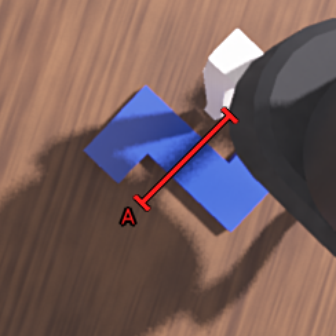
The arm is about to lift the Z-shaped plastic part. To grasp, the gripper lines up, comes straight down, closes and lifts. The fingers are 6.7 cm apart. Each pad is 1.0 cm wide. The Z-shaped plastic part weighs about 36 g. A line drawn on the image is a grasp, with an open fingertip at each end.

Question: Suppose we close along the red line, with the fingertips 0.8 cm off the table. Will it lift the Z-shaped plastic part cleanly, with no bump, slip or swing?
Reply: Yes
